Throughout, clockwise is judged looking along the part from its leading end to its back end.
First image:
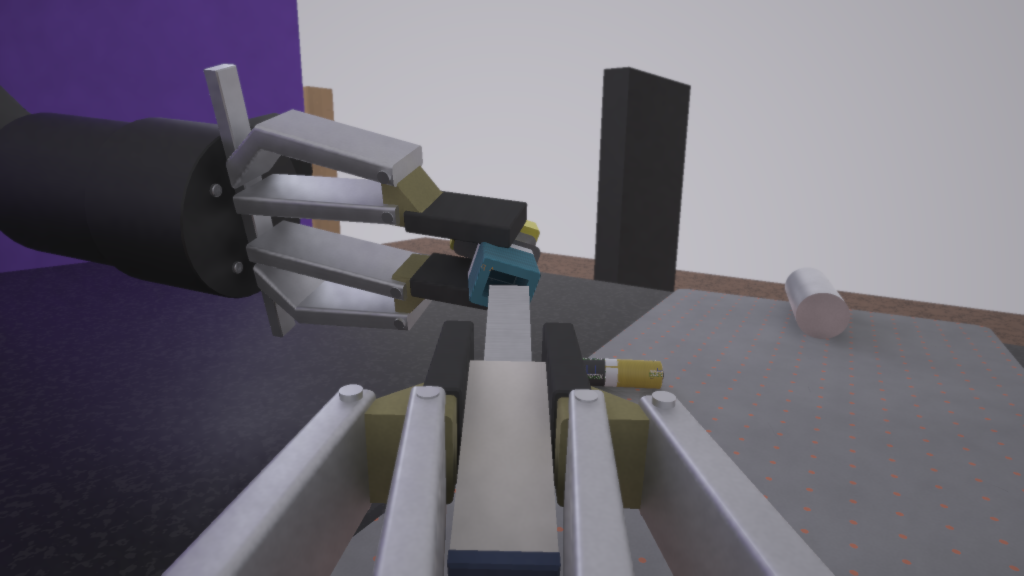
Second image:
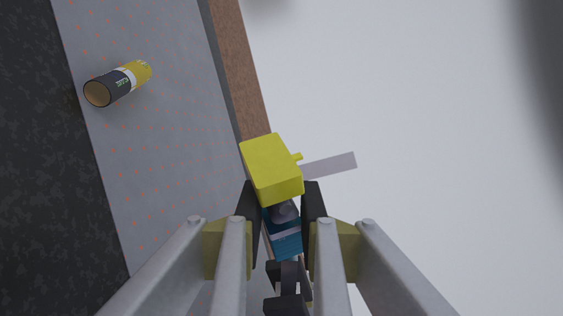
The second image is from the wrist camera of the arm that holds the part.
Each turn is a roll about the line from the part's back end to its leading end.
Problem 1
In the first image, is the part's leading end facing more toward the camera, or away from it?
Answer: Toward
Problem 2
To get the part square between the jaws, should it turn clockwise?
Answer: No
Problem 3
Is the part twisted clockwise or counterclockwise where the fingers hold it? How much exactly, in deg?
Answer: 19 deg clockwise
